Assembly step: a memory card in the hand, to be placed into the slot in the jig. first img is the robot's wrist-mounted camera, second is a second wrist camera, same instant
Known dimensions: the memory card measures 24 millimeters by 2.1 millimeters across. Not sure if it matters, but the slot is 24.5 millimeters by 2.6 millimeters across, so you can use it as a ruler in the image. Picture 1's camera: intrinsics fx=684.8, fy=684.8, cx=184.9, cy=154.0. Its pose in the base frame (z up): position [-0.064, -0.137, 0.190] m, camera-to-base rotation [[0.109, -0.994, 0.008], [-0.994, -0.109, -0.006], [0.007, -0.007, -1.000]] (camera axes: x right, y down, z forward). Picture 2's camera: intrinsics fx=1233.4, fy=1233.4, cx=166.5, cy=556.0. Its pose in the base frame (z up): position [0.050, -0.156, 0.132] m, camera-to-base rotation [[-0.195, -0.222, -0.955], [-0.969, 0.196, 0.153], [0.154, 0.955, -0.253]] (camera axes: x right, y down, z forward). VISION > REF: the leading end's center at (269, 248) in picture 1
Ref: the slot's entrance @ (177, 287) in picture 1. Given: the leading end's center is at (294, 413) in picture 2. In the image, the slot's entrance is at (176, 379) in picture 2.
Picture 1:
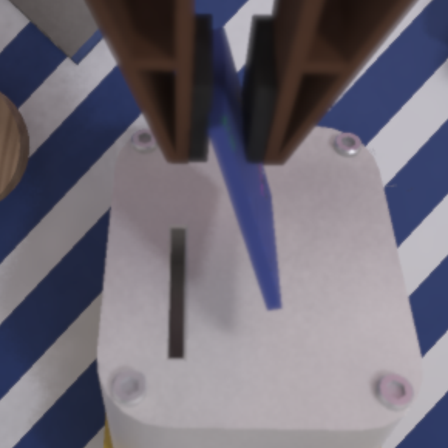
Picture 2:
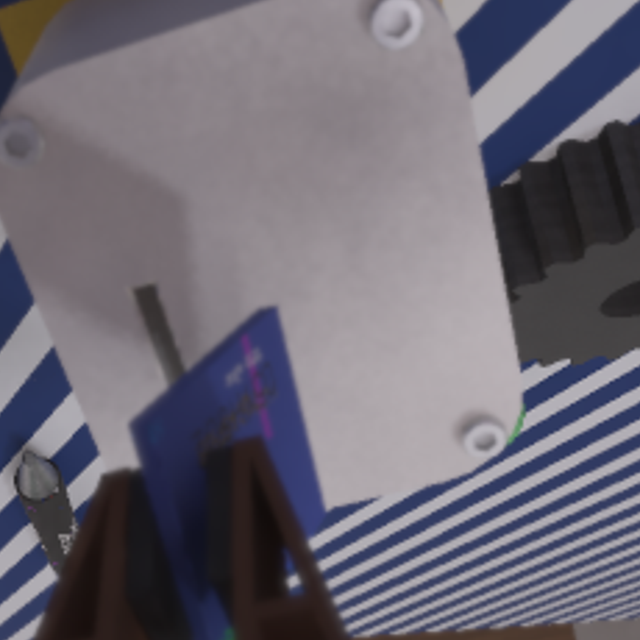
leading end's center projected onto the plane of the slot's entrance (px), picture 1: (260, 292)
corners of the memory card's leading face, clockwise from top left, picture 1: (259, 197), (271, 195), (282, 309), (267, 311)
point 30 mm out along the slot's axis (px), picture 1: (178, 176)
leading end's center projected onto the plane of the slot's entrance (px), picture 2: (292, 354)
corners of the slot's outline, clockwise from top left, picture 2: (131, 290), (153, 284), (217, 460), (196, 465)
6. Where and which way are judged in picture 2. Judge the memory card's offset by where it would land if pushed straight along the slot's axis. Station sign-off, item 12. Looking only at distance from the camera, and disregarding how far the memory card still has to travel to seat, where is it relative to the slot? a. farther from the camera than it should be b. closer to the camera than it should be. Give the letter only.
b
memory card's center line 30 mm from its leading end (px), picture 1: (220, 85)
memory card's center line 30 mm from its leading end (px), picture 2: (184, 540)
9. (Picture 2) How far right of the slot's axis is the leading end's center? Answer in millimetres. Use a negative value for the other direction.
13.5
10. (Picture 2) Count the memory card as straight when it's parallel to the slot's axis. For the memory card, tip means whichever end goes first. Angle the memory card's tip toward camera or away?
toward
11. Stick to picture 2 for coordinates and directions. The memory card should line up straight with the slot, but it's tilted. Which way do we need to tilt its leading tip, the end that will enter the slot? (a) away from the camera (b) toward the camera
b
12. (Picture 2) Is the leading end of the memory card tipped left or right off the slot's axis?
right
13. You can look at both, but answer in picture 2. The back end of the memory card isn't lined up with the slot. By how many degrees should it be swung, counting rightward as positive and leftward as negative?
+20°
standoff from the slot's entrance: 13.5 mm
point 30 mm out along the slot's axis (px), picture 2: (158, 528)
